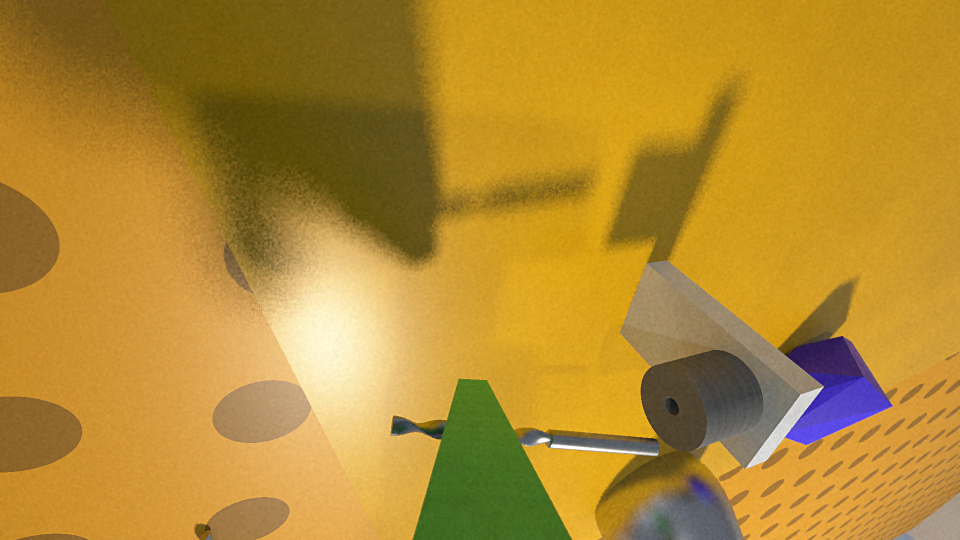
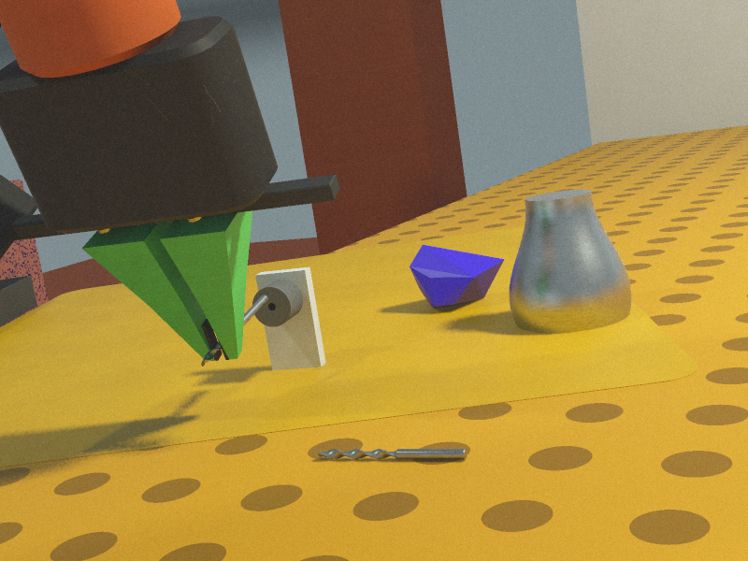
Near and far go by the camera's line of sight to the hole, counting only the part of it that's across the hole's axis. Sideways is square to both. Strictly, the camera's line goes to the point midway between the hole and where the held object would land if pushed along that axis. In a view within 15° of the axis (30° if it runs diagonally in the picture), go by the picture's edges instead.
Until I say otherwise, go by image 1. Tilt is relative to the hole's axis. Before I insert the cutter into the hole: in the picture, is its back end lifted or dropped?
Lifted

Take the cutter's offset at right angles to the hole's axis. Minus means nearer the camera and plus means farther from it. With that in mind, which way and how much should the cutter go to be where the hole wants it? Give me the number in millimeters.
+1.3 mm

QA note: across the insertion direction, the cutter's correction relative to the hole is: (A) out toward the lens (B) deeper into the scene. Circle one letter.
B

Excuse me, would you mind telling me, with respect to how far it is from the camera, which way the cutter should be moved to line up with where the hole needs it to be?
Farther from the camera

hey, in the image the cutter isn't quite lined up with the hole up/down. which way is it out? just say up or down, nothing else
down
